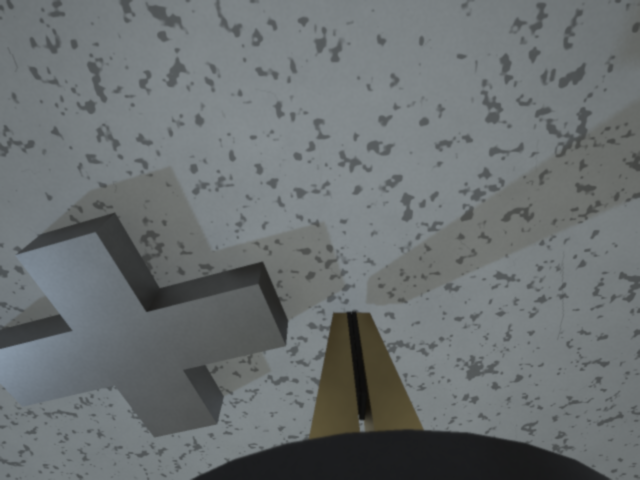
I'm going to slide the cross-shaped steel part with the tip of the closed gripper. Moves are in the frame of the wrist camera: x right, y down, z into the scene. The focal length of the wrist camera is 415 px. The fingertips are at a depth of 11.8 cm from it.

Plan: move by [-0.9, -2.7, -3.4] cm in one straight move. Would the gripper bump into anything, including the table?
No.
